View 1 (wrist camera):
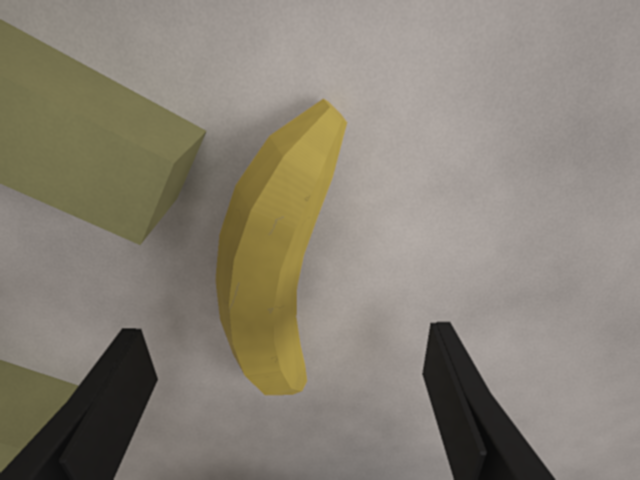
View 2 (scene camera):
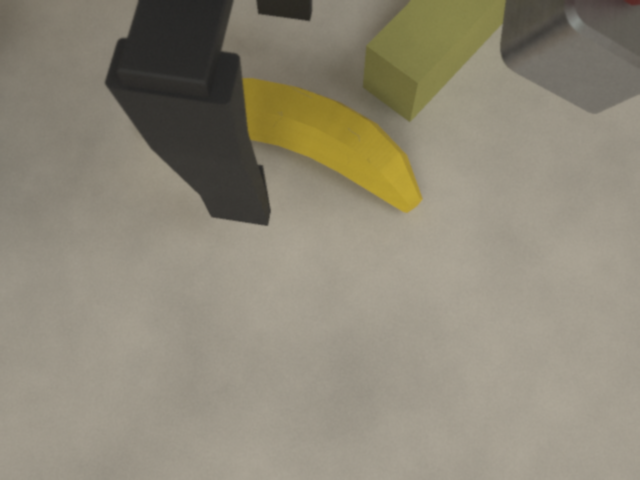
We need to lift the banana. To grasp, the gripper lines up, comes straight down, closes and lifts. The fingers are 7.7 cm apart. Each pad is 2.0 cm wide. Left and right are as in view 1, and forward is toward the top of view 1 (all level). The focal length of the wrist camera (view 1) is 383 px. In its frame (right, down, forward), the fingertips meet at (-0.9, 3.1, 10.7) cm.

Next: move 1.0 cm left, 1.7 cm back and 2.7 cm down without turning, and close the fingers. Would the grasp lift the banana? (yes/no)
yes

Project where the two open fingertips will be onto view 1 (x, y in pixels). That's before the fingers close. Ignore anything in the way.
(162, 331) and (374, 327)

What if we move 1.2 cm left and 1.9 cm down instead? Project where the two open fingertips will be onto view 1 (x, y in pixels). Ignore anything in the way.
(134, 309) and (372, 304)

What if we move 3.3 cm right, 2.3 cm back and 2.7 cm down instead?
(281, 342) and (488, 338)
